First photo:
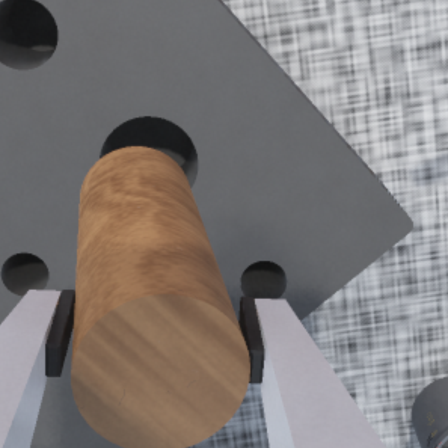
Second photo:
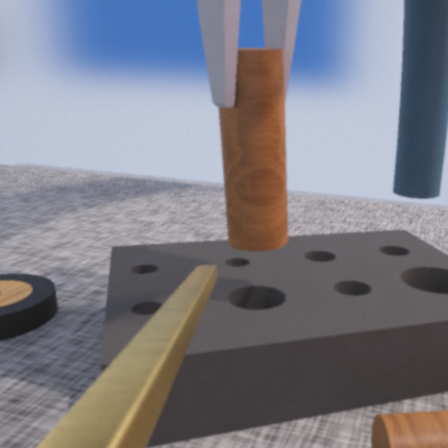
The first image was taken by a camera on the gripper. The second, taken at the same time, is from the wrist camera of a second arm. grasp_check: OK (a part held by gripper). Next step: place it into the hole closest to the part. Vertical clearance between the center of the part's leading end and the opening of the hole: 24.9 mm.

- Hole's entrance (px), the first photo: [148, 164]
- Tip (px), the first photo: [135, 199]
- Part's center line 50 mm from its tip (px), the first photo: [150, 300]
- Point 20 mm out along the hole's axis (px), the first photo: [146, 189]
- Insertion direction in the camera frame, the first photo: [-0.04, -0.29, 0.95]
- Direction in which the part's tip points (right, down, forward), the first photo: [-0.13, -0.30, 0.94]
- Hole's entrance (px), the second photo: [257, 297]
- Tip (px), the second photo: [258, 239]
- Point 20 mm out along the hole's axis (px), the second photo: [257, 252]
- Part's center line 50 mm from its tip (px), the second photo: [252, 115]
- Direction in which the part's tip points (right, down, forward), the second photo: [-0.01, 0.91, 0.41]
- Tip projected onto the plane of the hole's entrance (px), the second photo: [258, 295]
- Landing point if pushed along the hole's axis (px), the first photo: [140, 167]

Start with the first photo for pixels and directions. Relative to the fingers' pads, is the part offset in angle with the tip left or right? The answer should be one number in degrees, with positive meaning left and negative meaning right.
+5

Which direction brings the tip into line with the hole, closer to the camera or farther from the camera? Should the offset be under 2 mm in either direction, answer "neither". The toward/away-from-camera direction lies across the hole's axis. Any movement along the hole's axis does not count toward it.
neither

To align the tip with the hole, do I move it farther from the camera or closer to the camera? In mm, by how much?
Closer, 1.0 mm

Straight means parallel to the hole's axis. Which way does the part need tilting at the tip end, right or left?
Right

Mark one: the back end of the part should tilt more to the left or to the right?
left

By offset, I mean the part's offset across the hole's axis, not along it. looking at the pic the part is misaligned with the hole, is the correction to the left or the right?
to the right
